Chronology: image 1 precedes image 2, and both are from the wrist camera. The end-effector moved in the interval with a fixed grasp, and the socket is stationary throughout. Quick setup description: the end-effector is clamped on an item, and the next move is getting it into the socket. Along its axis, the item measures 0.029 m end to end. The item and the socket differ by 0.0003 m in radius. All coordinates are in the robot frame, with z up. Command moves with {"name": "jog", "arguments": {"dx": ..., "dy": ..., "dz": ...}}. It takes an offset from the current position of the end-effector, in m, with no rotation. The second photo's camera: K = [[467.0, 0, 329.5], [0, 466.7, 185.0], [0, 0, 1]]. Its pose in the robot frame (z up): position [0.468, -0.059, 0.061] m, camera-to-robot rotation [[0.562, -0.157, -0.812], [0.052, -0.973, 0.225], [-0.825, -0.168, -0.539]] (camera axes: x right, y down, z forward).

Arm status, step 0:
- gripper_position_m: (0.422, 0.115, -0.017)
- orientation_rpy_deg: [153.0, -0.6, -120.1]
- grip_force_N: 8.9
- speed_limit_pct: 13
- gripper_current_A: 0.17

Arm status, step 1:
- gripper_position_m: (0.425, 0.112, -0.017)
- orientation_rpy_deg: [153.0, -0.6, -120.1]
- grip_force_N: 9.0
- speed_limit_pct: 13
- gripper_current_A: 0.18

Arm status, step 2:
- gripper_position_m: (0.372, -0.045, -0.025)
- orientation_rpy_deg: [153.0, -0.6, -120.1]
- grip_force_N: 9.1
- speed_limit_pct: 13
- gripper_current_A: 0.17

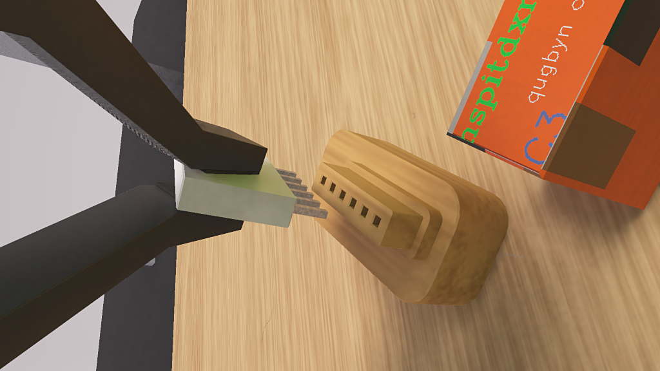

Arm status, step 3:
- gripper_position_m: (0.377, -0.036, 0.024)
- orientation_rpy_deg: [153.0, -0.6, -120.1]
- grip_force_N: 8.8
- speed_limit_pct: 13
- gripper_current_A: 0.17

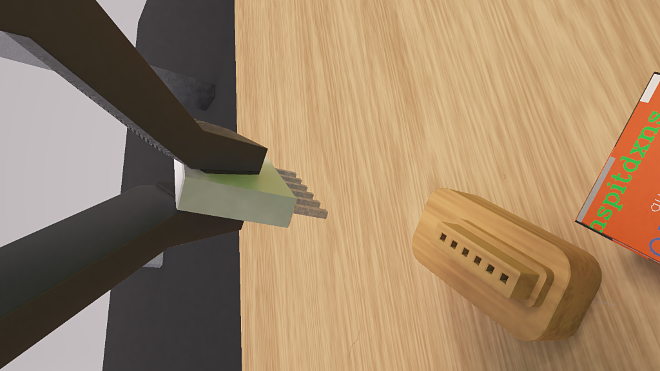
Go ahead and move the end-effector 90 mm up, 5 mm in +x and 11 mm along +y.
{"name": "jog", "arguments": {"dx": 0.005, "dy": 0.011, "dz": 0.090}}

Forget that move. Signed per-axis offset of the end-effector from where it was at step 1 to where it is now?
(-0.048, -0.148, 0.041)
